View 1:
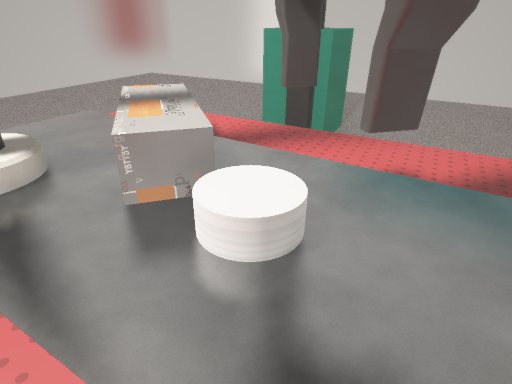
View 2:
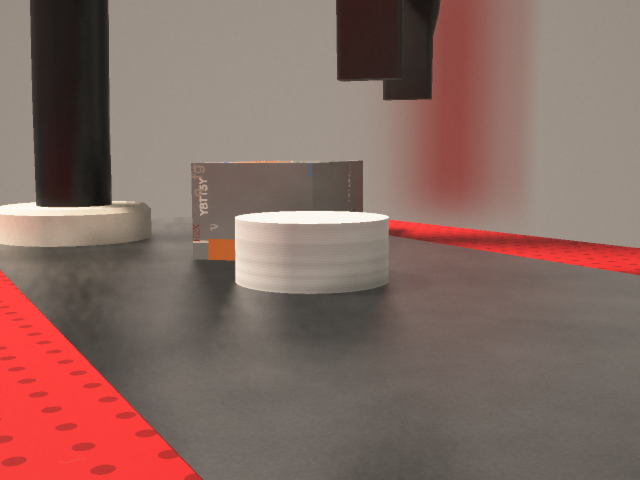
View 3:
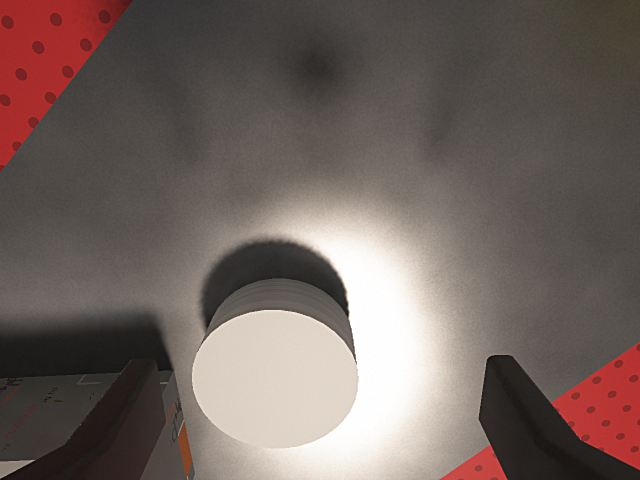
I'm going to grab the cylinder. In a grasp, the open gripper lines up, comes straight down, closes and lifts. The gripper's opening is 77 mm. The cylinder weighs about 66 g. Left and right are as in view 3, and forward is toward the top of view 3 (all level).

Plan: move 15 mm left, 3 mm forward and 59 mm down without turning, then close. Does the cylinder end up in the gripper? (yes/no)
no
